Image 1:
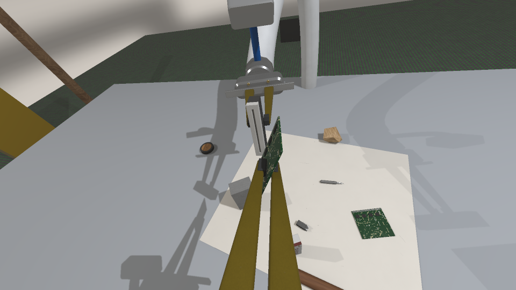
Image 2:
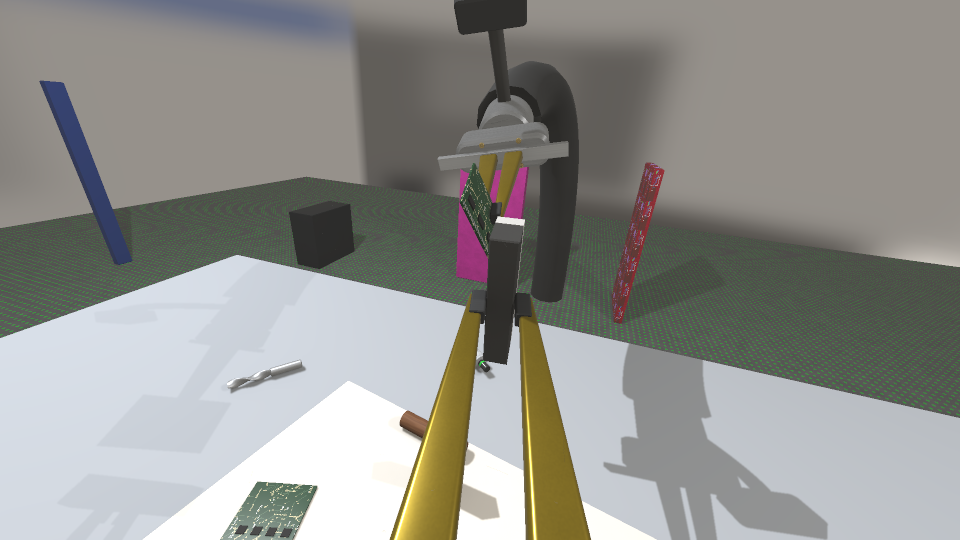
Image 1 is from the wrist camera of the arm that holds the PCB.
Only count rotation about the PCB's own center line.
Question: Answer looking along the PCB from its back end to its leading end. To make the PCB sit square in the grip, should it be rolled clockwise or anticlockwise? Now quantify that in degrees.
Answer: anticlockwise, 14°

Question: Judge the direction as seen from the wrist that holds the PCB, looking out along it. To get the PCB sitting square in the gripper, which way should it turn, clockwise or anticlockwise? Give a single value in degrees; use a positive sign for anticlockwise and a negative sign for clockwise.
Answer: 14

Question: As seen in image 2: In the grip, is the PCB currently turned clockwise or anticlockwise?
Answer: anticlockwise
